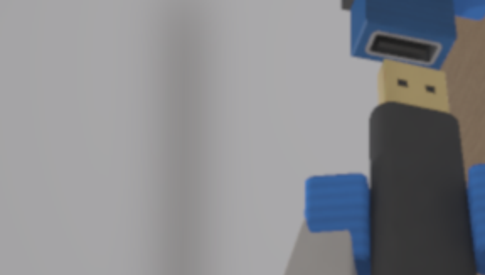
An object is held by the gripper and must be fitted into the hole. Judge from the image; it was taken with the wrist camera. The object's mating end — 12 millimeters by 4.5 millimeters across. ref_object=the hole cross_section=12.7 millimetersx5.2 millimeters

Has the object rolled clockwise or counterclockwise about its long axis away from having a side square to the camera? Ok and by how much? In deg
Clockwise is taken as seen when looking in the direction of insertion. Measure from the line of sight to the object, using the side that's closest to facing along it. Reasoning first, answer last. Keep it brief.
Across its tip, its midline runs from x=380, y=66 to x=441, y=79
Square to the camera, that would run from x=378, y=75 to x=443, y=70
So it's rolled about 22° clockwise
So: Clockwise, 22 degrees
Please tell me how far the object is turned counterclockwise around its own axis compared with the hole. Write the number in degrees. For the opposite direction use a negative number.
-1
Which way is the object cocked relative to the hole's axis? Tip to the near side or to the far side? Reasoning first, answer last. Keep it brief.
Tip at x=411, y=73
30 mm back along its center line: x=419, y=202
If it were straight, that would be at x=420, y=212
The difference has a component of 9.3 px to the near side
At about 3.31 px/mm, that's 9.3 / 3.31 = 2.8 mm
Its rear end leans asin(2.8 / 30) = 5° that way, so its tip points to the far side
So: Far side
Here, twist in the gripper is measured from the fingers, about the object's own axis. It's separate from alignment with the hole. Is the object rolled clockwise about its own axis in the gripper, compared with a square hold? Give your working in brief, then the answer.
Across its tip, its midline runs from x=380, y=66 to x=441, y=79
Square in the fingers, that would run from x=378, y=75 to x=443, y=70
So it's rolled about 22° clockwise
So: Yes
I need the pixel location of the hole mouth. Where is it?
x=403, y=48
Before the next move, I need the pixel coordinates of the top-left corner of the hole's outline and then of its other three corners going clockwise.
x=376, y=33, x=438, y=45, x=429, y=62, x=368, y=51
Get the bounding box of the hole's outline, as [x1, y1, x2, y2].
[368, 33, 438, 62]
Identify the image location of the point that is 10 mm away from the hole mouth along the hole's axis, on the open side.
x=405, y=88
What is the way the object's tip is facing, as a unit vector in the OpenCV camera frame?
[-0.07, -0.68, 0.73]
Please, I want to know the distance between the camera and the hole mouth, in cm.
15.9 cm
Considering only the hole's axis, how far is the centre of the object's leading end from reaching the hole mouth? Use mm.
7.3 mm
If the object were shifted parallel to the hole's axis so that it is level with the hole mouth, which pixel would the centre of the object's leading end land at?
x=409, y=44
